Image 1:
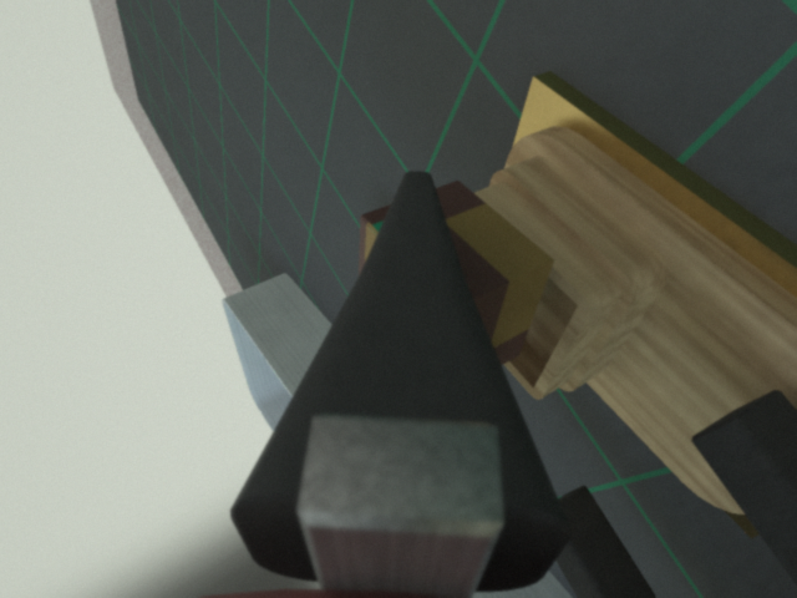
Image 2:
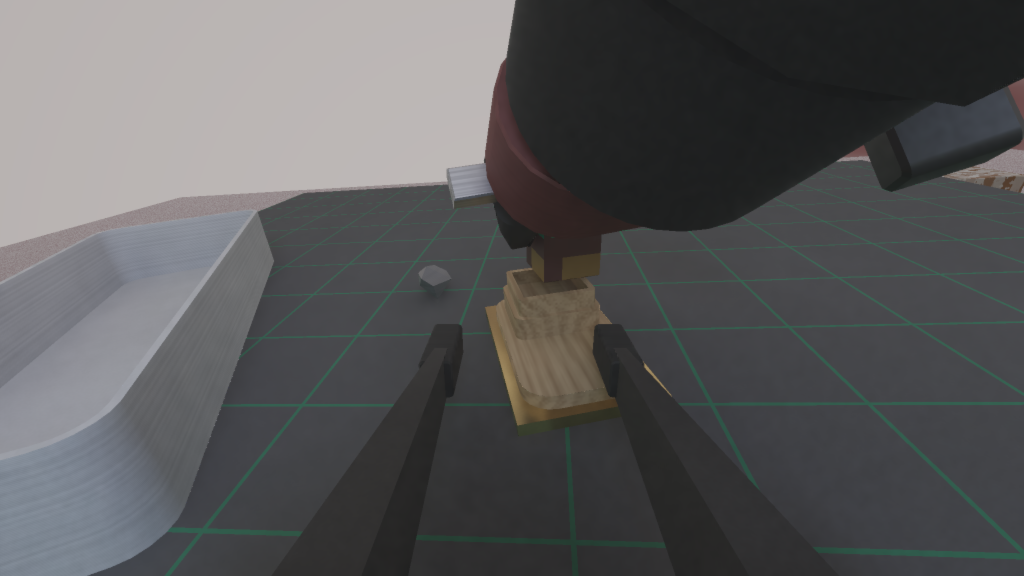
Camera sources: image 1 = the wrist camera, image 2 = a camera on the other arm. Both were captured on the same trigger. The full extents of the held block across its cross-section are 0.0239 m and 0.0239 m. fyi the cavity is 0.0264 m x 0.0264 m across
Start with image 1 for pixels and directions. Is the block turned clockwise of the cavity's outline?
No.

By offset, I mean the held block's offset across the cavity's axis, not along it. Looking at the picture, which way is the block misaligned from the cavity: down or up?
Up

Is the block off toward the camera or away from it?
toward

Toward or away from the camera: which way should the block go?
Away from the camera

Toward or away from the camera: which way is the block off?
Toward the camera

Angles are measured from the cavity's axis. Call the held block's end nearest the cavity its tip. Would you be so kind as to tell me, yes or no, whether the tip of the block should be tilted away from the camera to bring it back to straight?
No

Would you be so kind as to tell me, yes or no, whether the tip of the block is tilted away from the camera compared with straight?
Yes
